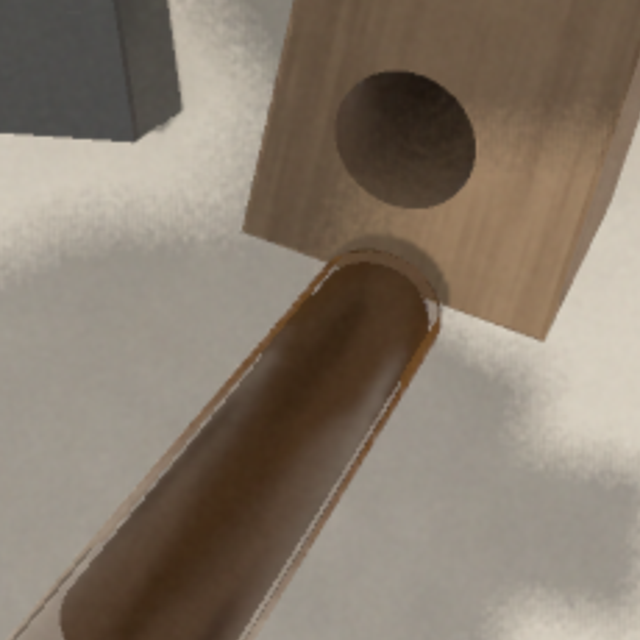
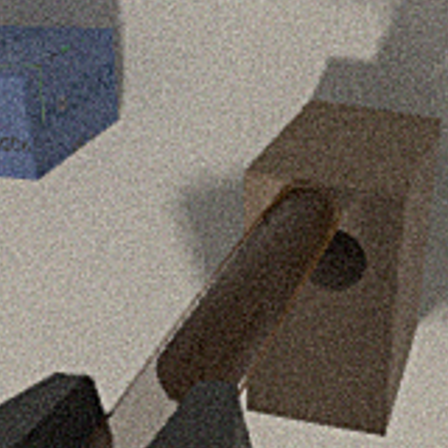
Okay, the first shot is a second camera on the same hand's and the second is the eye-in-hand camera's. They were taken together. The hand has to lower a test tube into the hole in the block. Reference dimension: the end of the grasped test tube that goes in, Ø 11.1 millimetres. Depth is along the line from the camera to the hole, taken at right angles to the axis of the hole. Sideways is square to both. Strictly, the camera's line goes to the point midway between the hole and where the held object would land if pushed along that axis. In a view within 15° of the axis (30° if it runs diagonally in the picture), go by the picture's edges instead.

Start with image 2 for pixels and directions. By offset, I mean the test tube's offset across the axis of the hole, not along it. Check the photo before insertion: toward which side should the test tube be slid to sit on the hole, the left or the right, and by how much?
The right, 7.6 mm
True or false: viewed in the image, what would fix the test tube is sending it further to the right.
True
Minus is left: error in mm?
-7.6 mm
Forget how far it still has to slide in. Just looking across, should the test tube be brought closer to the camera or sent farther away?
farther away
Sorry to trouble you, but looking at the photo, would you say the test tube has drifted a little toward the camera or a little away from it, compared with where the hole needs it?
toward
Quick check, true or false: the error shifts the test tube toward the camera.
True
